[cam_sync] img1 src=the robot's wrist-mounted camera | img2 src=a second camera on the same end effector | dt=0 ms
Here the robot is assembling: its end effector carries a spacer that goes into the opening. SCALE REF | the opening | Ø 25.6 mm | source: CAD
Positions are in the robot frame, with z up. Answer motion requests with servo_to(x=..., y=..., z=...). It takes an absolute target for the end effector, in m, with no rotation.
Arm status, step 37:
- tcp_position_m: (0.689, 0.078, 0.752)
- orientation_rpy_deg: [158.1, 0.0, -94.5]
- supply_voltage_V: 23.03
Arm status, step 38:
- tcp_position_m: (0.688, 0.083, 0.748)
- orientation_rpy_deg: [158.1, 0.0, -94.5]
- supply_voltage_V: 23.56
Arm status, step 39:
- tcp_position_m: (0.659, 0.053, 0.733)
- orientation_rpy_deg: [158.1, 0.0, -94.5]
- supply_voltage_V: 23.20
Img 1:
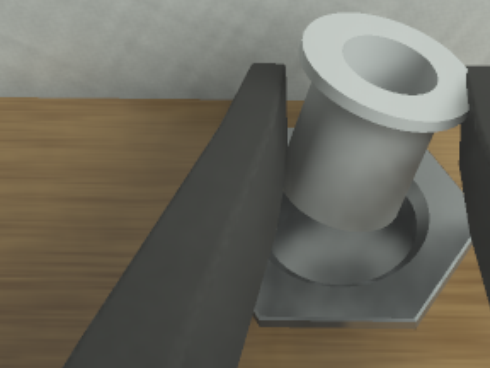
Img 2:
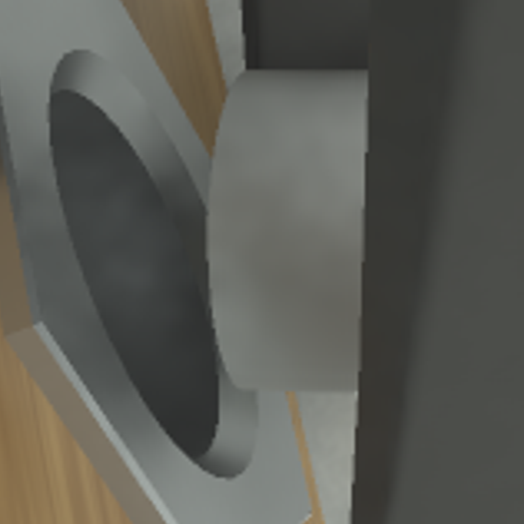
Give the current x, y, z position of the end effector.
(0.659, 0.053, 0.733)
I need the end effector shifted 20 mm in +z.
servo_to(x=0.659, y=0.053, z=0.753)
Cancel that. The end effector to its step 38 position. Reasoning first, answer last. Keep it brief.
Now at (0.659, 0.053, 0.733)
Move by (0.029, 0.030, 0.015)
x: 0.659 + 0.029 = 0.688
y: 0.053 + 0.030 = 0.083
z: 0.733 + 0.015 = 0.748
Answer: servo_to(x=0.688, y=0.083, z=0.748)
